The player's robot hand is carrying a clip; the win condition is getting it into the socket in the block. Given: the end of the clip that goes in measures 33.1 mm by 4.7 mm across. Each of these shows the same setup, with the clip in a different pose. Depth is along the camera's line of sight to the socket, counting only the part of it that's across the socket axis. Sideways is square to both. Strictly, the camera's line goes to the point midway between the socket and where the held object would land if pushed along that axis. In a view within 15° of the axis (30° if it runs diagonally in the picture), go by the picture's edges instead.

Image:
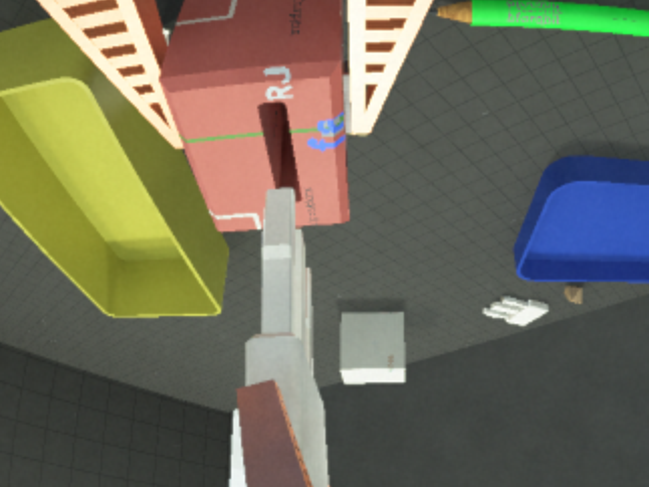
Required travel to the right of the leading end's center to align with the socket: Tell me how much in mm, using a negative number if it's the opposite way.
-3

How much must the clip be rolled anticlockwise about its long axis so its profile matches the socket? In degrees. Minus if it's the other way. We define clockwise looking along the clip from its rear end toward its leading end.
0

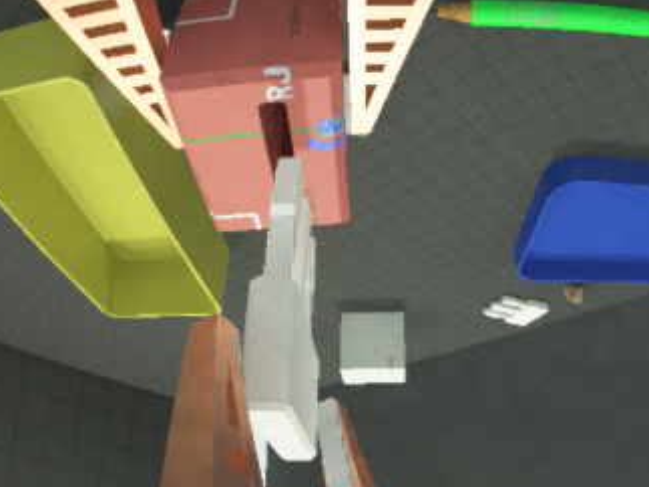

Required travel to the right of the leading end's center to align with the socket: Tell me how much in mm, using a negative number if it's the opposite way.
-4

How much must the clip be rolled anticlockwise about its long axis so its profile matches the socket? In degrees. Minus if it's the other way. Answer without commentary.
0

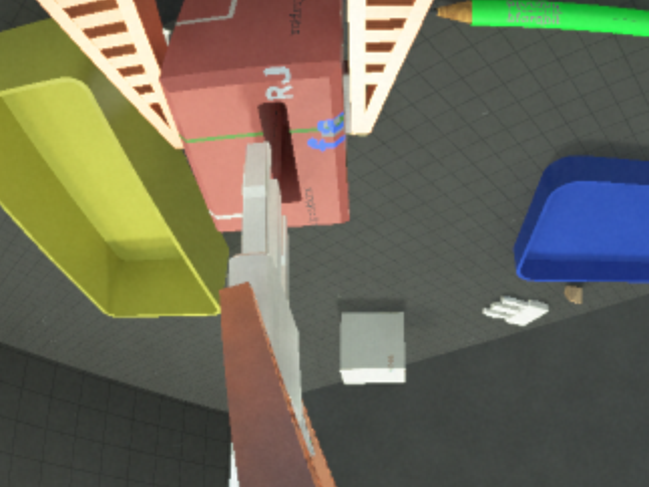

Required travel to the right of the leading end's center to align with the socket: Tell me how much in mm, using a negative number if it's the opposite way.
2

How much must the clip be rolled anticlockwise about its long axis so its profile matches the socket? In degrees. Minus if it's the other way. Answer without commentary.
0

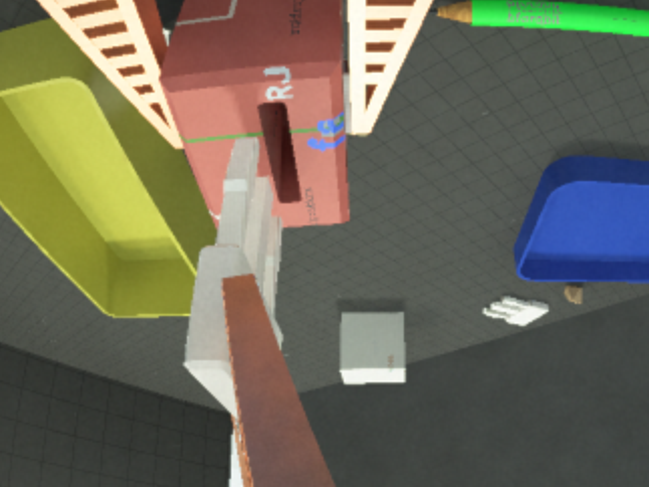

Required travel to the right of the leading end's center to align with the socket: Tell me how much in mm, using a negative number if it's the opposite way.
4

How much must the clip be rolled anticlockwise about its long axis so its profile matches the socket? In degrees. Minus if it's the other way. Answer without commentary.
-2

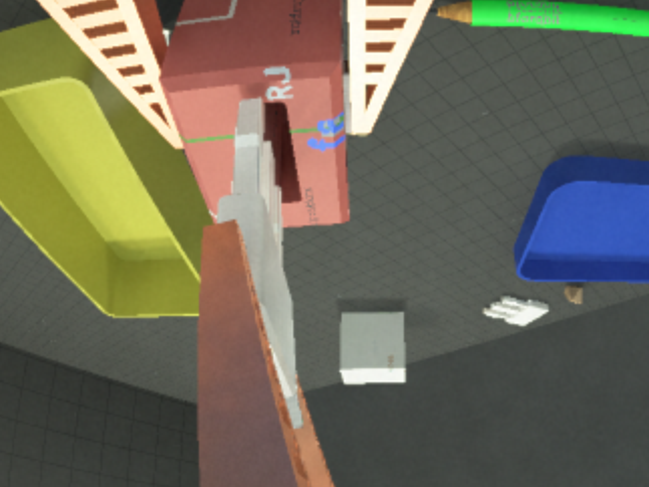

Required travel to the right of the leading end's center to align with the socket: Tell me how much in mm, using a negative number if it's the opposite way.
4

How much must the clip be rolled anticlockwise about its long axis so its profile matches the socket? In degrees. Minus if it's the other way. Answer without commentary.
0

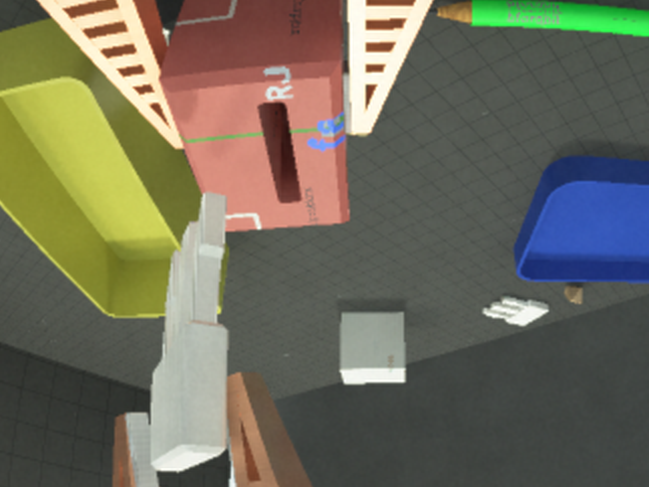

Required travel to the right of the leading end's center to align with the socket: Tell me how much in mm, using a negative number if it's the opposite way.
17

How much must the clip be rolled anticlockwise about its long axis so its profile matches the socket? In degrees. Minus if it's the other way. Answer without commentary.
31

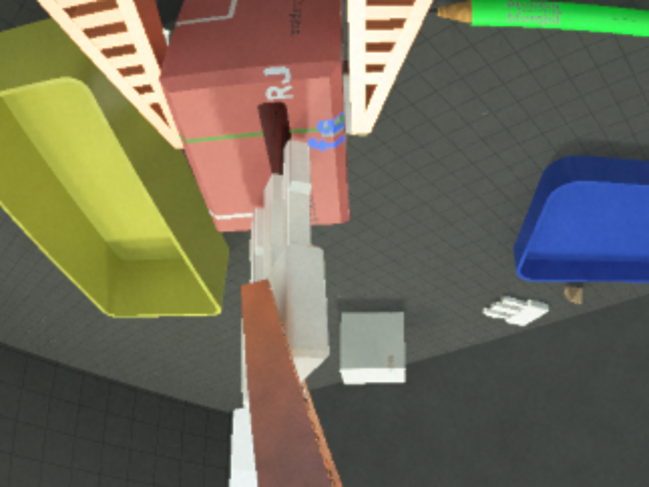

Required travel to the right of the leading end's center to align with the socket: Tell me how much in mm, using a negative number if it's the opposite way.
1

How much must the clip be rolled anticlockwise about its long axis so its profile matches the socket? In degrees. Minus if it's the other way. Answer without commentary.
26

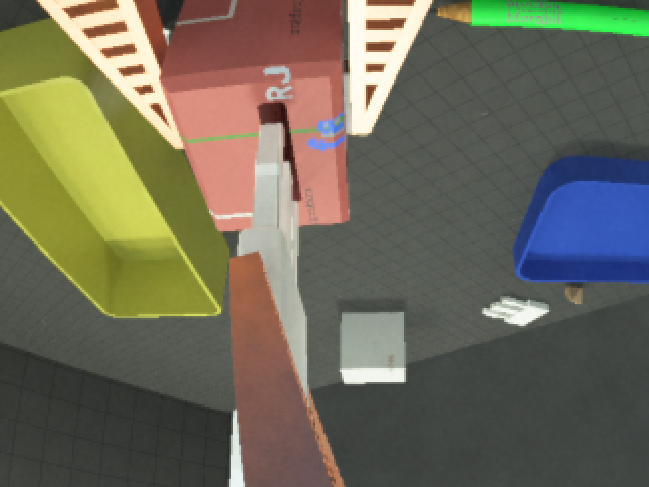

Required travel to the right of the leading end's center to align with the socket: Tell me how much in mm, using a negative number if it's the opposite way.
0

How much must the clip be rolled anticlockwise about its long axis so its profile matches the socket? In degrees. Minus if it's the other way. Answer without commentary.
0
